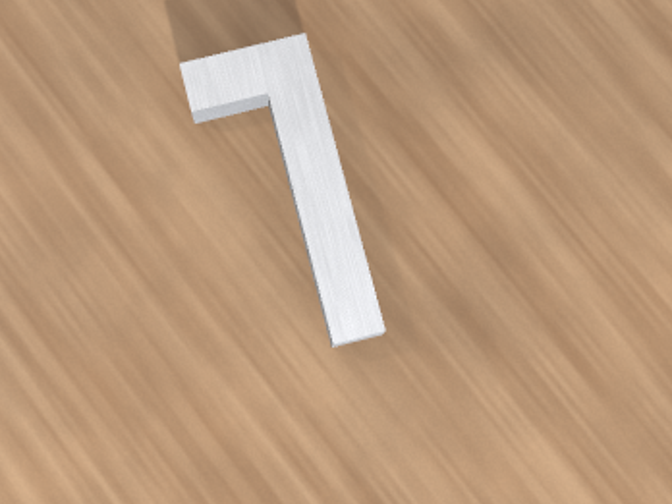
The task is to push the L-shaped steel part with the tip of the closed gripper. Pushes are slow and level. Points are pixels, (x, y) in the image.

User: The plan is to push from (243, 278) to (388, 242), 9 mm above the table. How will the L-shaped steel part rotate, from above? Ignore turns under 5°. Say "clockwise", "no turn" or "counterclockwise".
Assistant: counterclockwise
